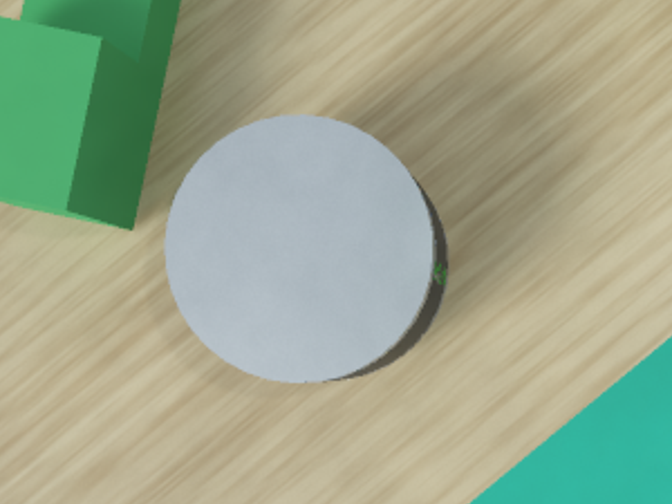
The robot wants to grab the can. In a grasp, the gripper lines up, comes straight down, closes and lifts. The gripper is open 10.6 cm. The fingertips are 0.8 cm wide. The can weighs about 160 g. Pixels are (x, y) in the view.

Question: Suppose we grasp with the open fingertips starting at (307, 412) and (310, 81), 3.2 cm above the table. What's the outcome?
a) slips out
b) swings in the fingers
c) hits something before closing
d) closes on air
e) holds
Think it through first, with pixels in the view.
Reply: Way in: clear.
The fingers overlap it by 0.3 cm from their tips.
Width at the pads: 8.4 cm
Once gripped, the pads press on it head-on.
Weight: about 160 g
Center of mass: (316, 256), 0.2 cm horizontally from the middle of where it's gripped
The pads can hold that.
Answer: e
